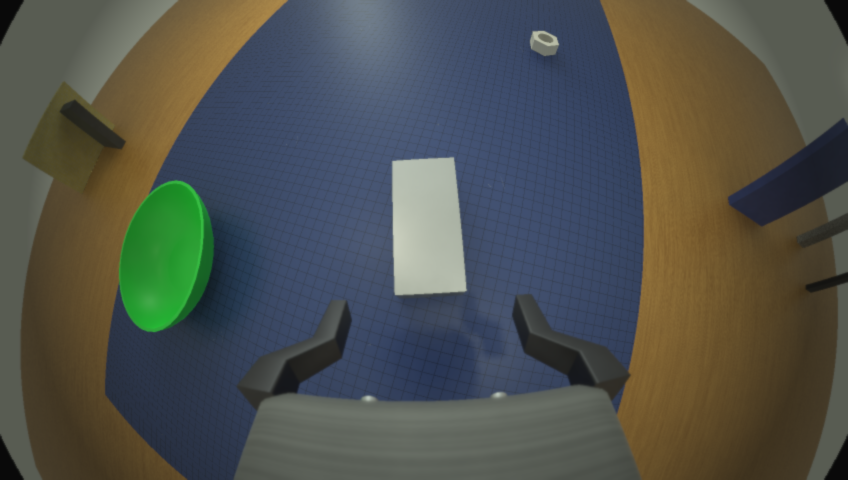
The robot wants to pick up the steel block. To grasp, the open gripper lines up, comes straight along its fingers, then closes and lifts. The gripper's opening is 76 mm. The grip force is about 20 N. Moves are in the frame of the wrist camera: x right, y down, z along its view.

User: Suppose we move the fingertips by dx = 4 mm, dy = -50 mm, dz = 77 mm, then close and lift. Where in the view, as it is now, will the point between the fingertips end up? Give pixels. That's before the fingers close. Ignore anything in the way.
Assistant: (434, 214)

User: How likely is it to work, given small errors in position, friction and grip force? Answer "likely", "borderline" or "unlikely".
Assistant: likely

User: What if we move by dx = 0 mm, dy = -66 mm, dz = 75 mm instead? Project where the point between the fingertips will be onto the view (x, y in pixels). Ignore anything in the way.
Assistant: (428, 191)

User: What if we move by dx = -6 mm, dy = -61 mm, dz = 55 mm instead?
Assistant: (420, 194)

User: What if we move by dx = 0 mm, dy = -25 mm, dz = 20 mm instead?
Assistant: (430, 252)

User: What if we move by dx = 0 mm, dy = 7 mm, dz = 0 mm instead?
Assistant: (431, 325)
